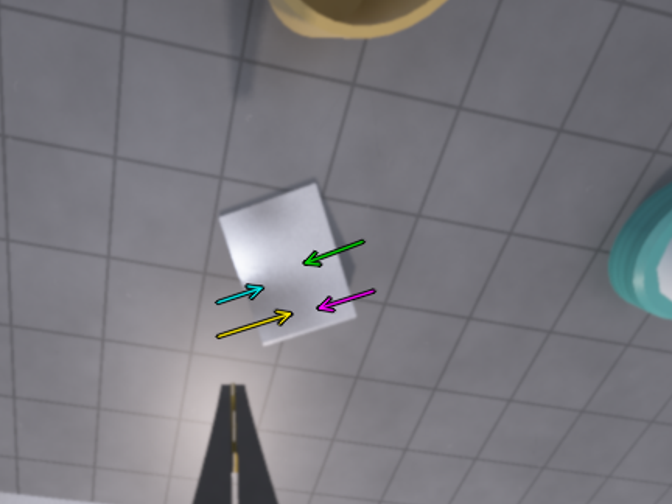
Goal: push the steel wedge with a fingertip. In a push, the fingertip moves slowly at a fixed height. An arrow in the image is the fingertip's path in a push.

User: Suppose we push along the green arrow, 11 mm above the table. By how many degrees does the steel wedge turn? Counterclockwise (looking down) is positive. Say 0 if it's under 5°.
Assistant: 9
